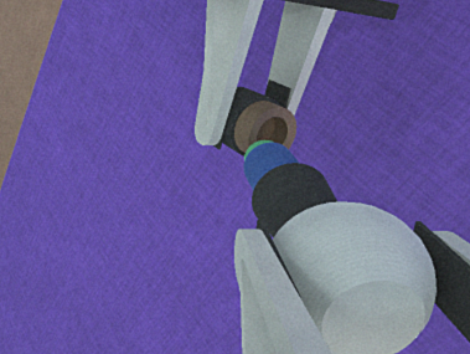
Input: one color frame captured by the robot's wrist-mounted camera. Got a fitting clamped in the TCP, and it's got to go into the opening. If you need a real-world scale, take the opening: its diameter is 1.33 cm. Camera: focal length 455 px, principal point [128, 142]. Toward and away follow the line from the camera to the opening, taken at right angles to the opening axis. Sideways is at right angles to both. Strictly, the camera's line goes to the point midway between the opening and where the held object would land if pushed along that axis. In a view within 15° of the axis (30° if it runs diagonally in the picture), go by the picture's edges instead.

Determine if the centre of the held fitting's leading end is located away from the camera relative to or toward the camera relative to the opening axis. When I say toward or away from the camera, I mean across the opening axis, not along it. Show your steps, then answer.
Leading end at [262, 156], opening at [273, 135]
Gap along the axis ≈ 2.6 mm
Pushed straight in, it lands at [258, 154]
Its miss has a component of 3.1 px toward the camera
Scale that way ≈ 2.1 px/mm
Offset = 3.1 / 2.1 = 1.5 mm
So: Toward
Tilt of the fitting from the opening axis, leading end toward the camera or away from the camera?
Away
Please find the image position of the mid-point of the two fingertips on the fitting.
[333, 243]
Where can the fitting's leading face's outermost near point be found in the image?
[248, 147]
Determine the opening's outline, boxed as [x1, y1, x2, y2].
[257, 117, 288, 152]
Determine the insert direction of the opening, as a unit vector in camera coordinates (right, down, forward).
[-0.37, -0.34, 0.86]
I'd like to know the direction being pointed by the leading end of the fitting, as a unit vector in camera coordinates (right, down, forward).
[0.01, -0.36, 0.93]
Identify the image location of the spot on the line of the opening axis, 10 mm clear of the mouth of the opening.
[292, 145]
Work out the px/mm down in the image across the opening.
2.9
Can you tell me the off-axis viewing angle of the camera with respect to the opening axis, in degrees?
44
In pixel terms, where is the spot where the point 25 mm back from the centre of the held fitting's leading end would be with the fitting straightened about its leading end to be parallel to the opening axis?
[314, 187]
